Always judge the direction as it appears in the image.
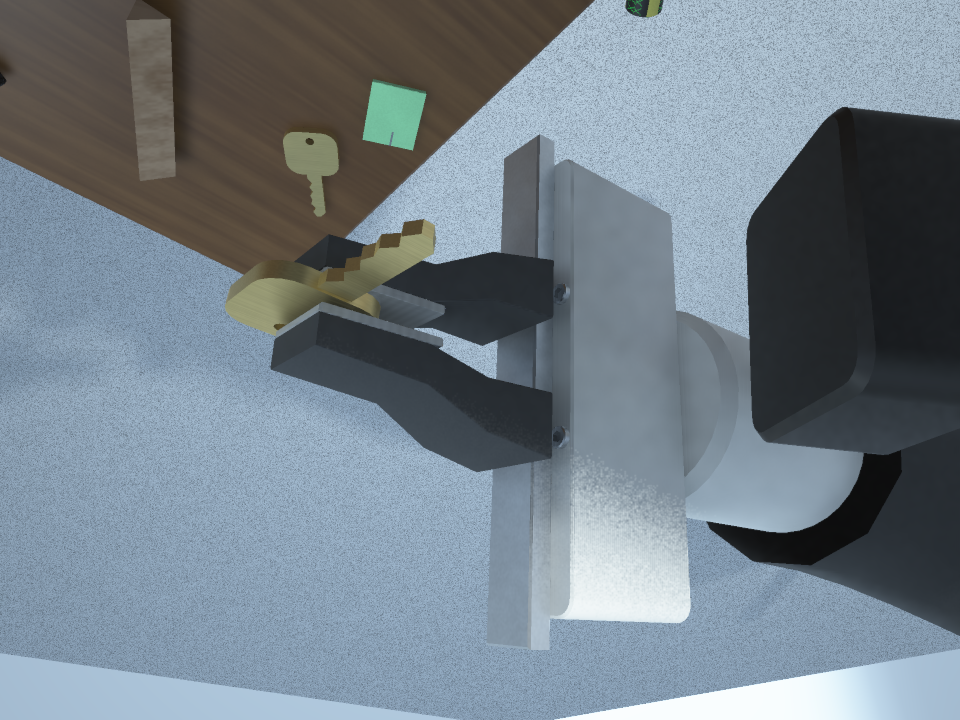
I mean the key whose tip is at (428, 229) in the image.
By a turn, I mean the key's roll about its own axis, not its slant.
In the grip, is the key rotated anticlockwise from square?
No
